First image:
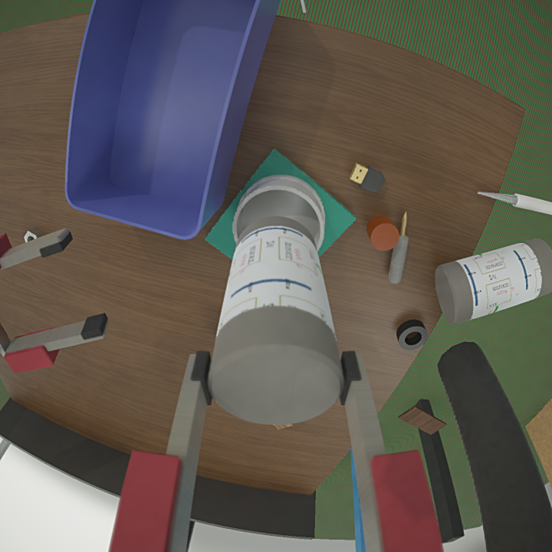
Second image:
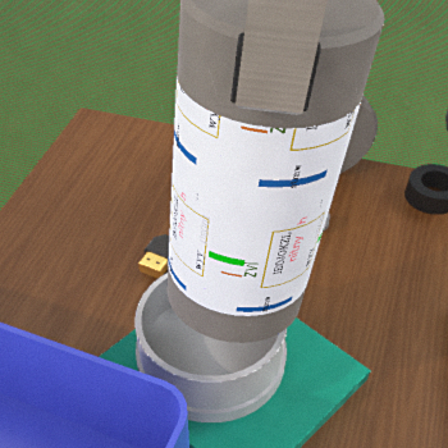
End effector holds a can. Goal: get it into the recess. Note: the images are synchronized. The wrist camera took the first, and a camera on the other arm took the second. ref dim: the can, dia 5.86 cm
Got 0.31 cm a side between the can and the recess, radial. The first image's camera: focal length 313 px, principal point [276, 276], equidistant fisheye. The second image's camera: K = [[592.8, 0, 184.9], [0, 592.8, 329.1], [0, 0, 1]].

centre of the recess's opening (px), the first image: [278, 230]
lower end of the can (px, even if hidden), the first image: [276, 252]
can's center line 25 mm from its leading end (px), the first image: [276, 270]
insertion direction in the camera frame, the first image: [0.09, -0.49, 0.87]
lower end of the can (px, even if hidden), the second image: [233, 294]
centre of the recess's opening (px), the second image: [210, 316]
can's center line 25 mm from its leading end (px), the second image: [240, 251]
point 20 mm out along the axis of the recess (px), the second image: [210, 288]
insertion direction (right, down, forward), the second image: [0.03, 0.60, 0.80]
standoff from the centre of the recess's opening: 17 mm
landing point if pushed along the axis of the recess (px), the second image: [232, 318]
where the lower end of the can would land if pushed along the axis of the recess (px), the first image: [277, 242]
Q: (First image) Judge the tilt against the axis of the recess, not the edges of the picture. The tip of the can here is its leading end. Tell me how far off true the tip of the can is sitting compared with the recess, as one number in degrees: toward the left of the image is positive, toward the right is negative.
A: 6°
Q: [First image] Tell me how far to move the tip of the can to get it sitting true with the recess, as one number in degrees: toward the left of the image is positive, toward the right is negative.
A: -6°
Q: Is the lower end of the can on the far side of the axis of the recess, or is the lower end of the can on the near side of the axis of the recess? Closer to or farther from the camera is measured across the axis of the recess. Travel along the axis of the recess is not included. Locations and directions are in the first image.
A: far side
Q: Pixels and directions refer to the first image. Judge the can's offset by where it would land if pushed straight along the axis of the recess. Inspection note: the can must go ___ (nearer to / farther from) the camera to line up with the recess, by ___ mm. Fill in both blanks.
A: Nearer to, 10 mm
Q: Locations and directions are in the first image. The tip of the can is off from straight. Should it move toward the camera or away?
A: away
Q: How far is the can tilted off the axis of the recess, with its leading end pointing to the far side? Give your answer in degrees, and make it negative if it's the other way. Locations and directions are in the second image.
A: -5
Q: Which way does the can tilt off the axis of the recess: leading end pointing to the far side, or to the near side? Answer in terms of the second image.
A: near side
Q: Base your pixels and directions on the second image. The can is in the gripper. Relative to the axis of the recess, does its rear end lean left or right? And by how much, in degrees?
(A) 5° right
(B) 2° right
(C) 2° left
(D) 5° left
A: A
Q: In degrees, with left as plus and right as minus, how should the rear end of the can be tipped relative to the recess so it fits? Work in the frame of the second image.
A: +5°
